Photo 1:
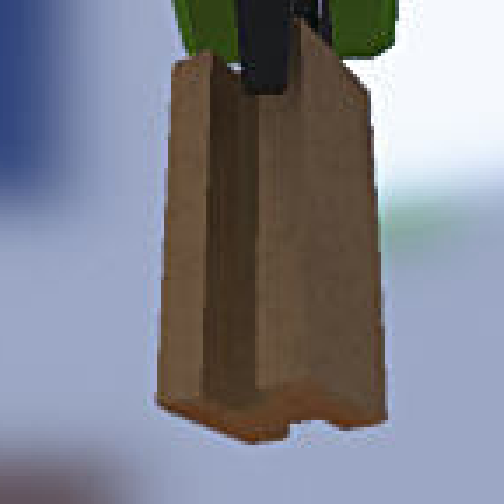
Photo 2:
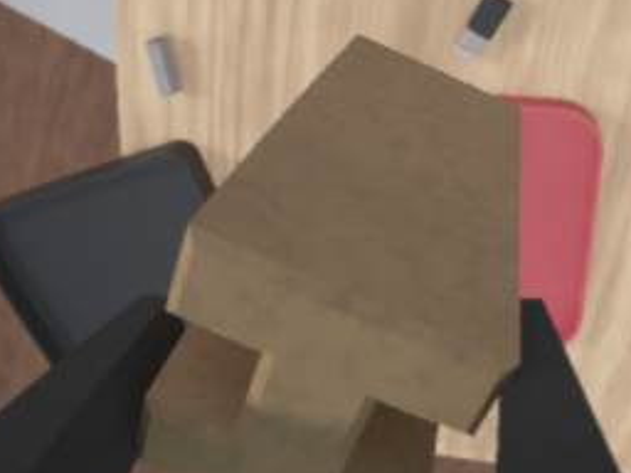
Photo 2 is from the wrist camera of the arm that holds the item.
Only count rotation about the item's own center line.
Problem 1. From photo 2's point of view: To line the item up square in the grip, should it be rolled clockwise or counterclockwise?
Counterclockwise
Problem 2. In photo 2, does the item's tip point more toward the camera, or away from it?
Away
